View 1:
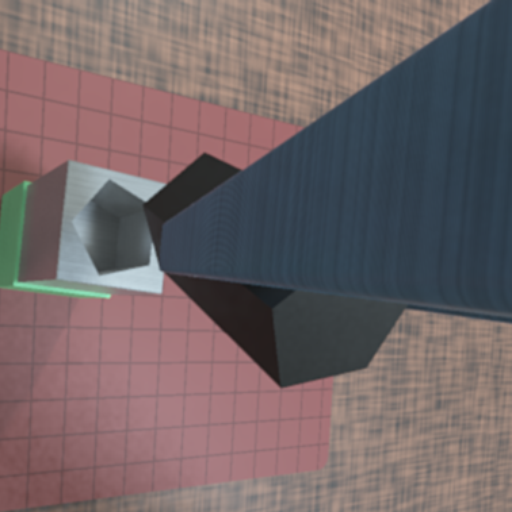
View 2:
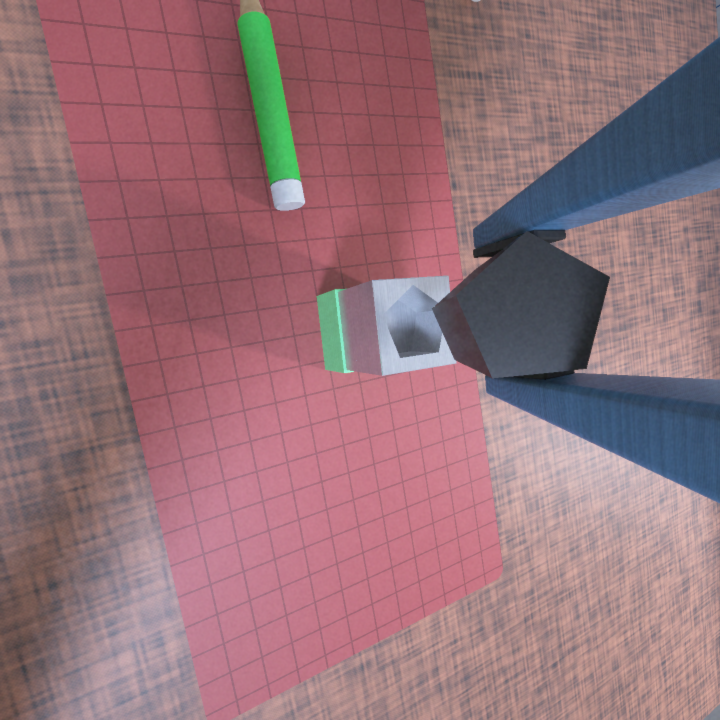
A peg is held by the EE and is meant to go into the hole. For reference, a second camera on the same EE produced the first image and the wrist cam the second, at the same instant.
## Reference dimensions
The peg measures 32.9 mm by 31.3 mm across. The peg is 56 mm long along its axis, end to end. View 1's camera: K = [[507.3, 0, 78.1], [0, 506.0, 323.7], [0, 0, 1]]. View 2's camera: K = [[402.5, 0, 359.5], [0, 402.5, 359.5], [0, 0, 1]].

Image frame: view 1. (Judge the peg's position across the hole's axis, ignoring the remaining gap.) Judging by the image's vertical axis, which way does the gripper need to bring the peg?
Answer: Up
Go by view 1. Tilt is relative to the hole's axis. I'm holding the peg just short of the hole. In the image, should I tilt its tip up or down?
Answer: Down
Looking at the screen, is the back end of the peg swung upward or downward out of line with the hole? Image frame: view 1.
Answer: downward
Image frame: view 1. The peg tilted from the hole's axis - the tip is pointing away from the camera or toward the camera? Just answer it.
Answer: away
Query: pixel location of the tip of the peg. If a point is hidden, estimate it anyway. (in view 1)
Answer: (196, 216)
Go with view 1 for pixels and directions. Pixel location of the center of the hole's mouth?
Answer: (118, 230)
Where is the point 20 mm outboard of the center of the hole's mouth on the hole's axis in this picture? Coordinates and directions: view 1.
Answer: (148, 222)
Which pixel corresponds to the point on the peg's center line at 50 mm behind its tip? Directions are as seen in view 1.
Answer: (321, 303)
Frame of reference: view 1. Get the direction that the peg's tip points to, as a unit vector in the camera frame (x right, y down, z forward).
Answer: [-0.30, -0.51, 0.81]
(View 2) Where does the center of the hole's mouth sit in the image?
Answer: (416, 323)
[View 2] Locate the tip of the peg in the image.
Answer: (479, 318)
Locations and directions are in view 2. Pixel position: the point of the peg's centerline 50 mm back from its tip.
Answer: (525, 311)
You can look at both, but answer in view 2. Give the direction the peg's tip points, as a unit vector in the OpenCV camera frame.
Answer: [0.08, -0.07, 0.99]
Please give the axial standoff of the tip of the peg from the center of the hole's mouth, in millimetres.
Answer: 45.1 mm
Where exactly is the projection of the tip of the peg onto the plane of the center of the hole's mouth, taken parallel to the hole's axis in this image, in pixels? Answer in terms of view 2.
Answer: (413, 324)
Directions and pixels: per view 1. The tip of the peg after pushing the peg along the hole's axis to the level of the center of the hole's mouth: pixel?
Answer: (117, 234)
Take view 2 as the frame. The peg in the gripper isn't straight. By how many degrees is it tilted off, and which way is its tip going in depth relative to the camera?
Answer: 28°, tip away from the camera
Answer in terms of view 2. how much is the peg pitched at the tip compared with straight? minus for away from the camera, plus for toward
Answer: -28°
